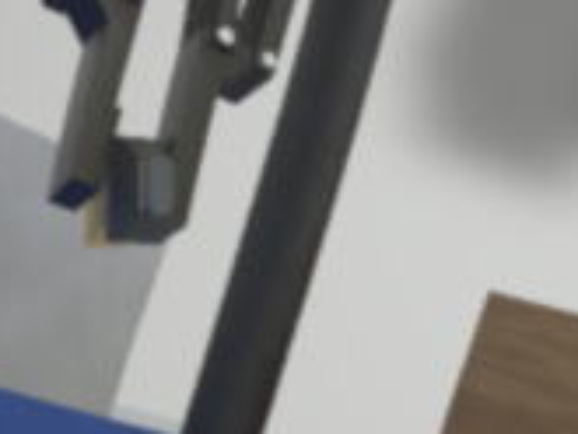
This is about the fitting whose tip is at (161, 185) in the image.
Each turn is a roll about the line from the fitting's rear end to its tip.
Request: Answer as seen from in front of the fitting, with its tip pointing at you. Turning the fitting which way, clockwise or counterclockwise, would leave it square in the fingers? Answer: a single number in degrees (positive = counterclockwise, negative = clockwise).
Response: -18

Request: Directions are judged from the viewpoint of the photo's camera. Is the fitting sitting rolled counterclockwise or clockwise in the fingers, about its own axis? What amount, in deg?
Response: 18° counterclockwise
